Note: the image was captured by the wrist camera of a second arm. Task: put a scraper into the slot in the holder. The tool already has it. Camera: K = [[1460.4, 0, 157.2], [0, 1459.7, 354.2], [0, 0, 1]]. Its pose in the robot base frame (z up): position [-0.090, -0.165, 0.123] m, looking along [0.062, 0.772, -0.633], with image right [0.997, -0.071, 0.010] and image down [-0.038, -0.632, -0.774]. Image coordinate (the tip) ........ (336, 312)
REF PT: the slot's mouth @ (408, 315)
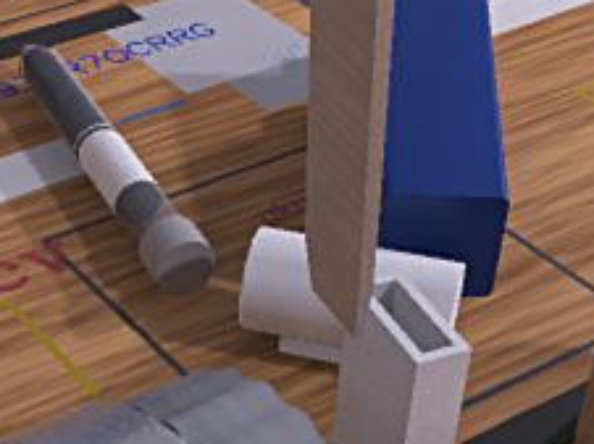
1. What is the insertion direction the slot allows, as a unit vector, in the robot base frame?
[0.00, 0.00, -1.00]
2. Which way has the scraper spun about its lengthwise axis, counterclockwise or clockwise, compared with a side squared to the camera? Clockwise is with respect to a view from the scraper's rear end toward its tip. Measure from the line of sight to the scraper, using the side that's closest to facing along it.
Counterclockwise
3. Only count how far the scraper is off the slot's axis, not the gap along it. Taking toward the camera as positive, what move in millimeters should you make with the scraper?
-3 mm
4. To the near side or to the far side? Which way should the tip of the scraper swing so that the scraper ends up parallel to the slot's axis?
Near side
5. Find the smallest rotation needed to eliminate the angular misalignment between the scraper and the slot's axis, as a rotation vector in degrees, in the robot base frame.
[-8, 5, 0]
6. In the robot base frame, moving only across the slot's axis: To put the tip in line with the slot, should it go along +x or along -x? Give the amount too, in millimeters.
+x, 9 mm
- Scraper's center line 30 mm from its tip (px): (345, 114)
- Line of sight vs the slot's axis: 53 degrees
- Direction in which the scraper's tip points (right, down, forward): [0.06, 0.67, 0.74]
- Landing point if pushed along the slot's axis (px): (335, 319)
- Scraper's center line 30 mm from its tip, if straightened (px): (360, 89)
